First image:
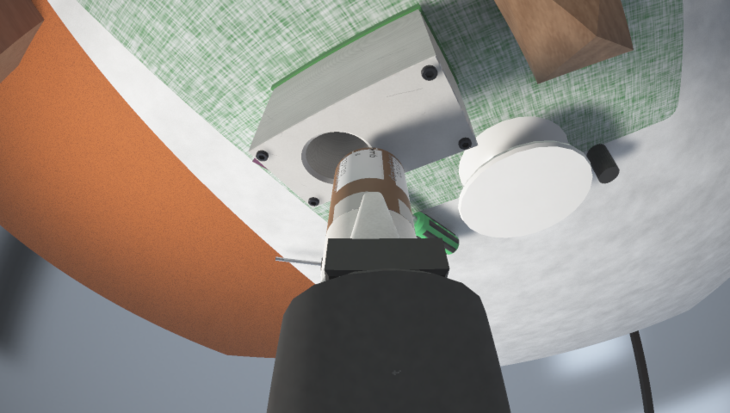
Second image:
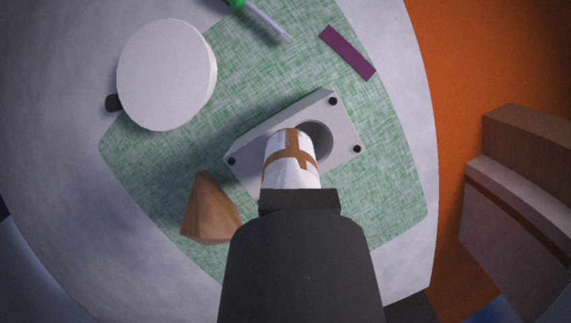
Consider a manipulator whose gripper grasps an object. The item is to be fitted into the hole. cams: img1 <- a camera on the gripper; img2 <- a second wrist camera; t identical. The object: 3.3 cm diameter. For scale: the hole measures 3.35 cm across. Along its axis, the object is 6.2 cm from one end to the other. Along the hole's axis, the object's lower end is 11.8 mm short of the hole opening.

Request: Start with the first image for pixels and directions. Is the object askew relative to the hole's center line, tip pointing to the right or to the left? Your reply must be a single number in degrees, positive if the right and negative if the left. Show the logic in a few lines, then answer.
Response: Tip at (369, 178)
10 mm back along its center line: (369, 190)
If it were straight, that would be at (369, 194)
The difference has a component of 0.0 px to the right
At about 2.24 px/mm, that's 0.0 / 2.24 = 0.0 mm
Its back end leans asin(0.0 / 10) = 0° that way
=> 0

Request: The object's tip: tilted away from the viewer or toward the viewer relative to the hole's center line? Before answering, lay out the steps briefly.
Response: If it were straight, the object would be seen about 48° from end-on
It's seen about 33° from end-on
Its back end leans 48 - 33 = 15° toward the viewer, so its tip points away from the viewer
=> Away

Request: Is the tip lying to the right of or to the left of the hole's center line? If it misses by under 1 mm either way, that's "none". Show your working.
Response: Tip at (369, 178), hole at (338, 160)
Gap along the axis ≈ 11.8 mm
Pushed straight in, it lands at (370, 160)
Its miss has a component of 31.4 px to the right
Scale that way ≈ 2.03 px/mm
Offset = 31.4 / 2.03 = 15.5 mm
=> Right

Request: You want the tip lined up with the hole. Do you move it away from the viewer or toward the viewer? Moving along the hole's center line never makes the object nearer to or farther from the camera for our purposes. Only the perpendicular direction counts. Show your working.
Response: The first image: tip at (369, 178), hole at (338, 160)
The second image: tip at (289, 148), hole at (309, 143)
Let g be the gap along the axis, d the offset away from the first image's camera, and s the offset to the right in the first image
s ≈ 15.5 mm
In the first image it looks 6.8 mm out along the axis: 0.71 g + 0.71 d - 0.05 s = 6.8
In the second image it looks -2.5 mm out along the axis: 0.31 g - 0.83 d - 0.46 s = -2.5
Solving: g = 11.8 mm, d = -1.2 mm
=> Away
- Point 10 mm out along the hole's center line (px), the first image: (336, 175)
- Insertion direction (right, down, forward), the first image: [0.02, -0.78, 0.63]
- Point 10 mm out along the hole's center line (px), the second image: (311, 147)
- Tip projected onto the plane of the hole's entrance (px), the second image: (288, 143)
